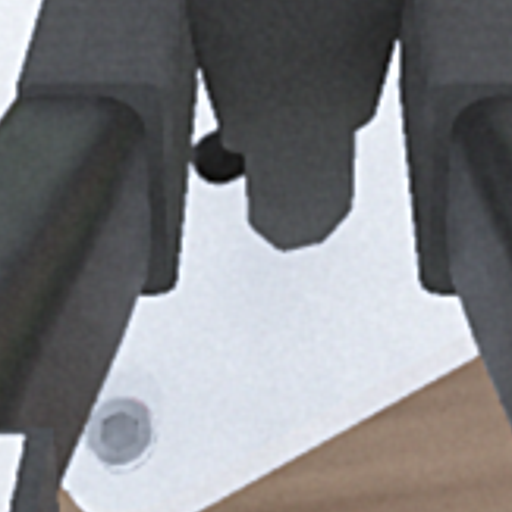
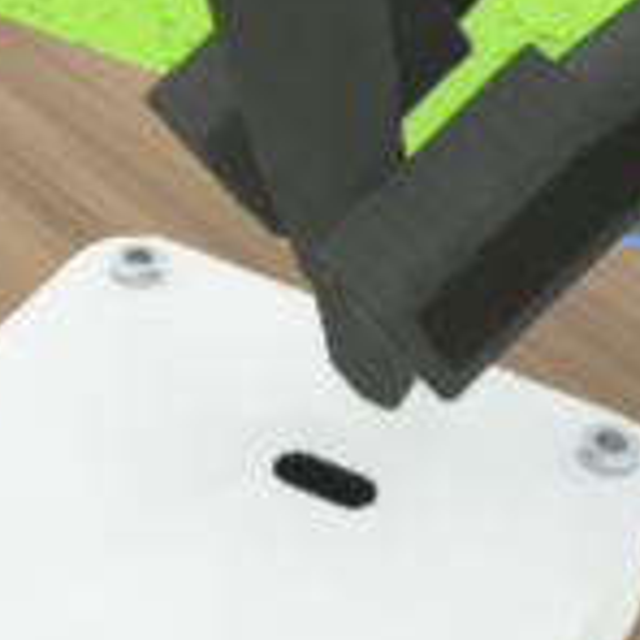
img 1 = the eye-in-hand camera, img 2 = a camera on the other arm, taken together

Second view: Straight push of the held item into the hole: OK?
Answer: No. Swing the held item's top 13° to the right and 13° away from the viewer, pivoting on its tip. Twist it 13° anticlockwise, as seen from its top. Shift the held item 3.3 mm to the left and 8.5 mm toward the viewer. Then guide it straight in.
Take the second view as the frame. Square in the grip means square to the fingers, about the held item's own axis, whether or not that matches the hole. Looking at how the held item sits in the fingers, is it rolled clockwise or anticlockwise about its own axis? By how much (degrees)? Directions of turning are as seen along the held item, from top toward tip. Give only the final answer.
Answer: 16° anticlockwise
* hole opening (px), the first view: (245, 144)
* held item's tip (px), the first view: (300, 237)
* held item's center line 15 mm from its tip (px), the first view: (300, 112)
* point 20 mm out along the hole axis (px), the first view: (241, 49)
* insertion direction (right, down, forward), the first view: [-0.02, 0.46, 0.89]
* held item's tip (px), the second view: (378, 395)
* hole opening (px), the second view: (325, 479)
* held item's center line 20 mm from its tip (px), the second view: (342, 228)
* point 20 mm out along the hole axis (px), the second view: (352, 276)
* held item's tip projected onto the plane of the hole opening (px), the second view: (375, 417)
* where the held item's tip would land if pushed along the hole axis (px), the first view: (299, 245)
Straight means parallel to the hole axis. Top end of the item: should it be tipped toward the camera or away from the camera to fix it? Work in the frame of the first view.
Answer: toward
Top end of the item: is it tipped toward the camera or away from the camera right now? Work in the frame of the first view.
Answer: away
